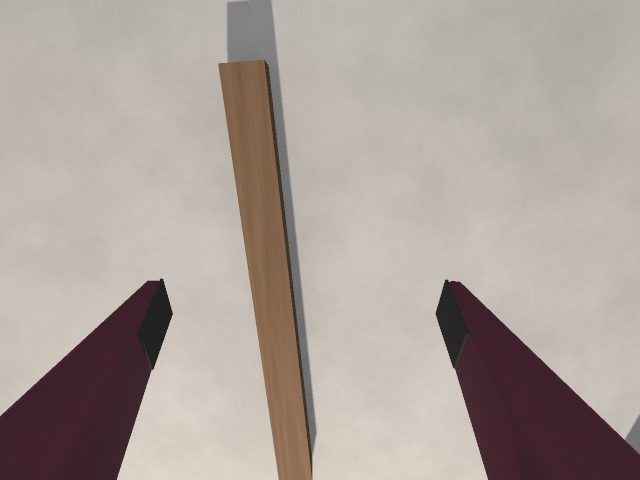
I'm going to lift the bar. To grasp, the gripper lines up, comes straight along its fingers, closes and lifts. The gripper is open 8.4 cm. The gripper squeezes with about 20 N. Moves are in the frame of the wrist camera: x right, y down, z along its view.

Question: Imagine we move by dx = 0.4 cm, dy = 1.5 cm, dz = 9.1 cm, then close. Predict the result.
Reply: It's held firmly, and lifts cleanly.

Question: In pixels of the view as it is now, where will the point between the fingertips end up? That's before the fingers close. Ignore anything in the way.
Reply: [318, 301]

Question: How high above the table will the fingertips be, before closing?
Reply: 0.9 cm
